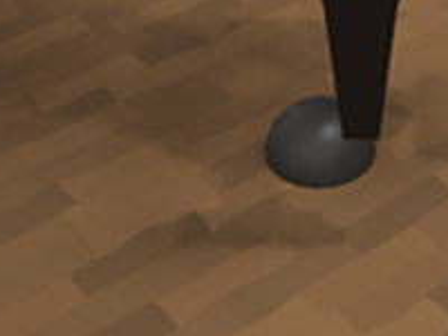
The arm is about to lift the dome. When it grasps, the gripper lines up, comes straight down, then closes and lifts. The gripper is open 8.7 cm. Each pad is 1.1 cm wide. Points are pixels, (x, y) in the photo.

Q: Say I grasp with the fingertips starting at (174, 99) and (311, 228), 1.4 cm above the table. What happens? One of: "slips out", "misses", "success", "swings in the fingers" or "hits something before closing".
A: misses
